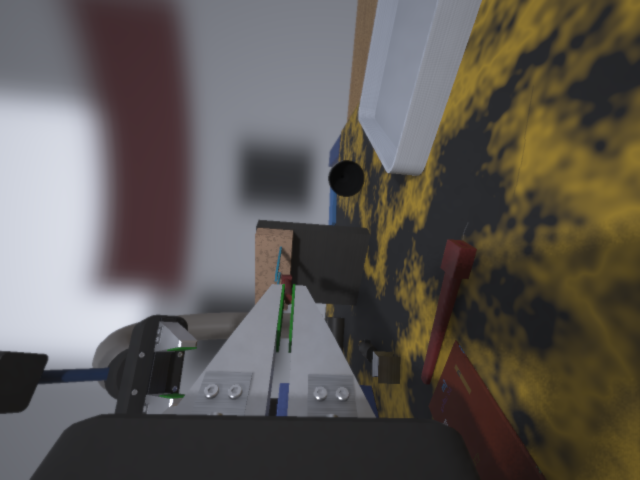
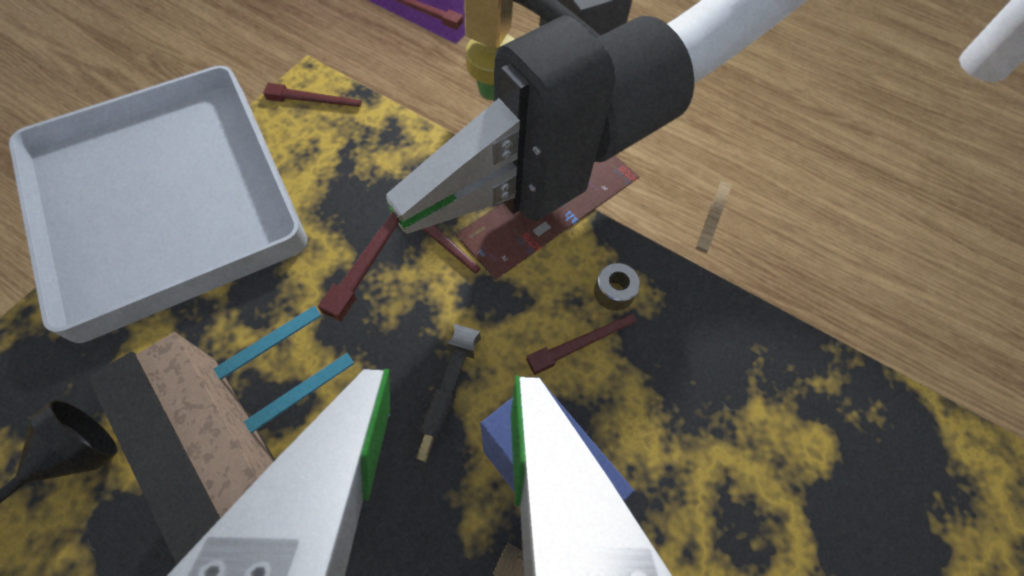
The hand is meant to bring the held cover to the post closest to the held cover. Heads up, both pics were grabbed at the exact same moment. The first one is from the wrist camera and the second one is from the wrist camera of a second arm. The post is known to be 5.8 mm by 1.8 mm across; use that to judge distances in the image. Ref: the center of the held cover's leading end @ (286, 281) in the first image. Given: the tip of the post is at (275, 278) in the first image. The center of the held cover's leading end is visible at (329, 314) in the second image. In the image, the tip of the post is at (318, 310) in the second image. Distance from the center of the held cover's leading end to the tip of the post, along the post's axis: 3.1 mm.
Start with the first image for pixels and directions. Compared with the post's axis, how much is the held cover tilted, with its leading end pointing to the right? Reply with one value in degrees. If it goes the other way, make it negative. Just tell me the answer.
-1

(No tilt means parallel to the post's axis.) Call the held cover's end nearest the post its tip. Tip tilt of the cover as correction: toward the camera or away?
As correction, the tip should be tilted 28° toward the camera.

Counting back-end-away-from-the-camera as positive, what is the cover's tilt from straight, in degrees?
-28 degrees

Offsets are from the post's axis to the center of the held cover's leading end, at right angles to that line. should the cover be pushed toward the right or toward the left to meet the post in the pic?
toward the left

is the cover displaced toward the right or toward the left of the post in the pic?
toward the right
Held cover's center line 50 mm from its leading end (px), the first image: (287, 292)
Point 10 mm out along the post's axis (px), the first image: (274, 285)
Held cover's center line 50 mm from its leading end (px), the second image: (382, 236)
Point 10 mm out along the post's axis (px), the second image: (337, 298)
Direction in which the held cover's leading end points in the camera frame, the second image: [-0.40, 0.79, -0.45]
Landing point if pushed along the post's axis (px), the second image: (323, 317)
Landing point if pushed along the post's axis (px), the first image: (286, 279)

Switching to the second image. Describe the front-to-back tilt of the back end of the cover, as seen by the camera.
Leaning away from the camera

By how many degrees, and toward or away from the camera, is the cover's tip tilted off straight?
17 degrees, toward the camera.

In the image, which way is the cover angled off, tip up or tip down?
Tip down

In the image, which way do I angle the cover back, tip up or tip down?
Tip up
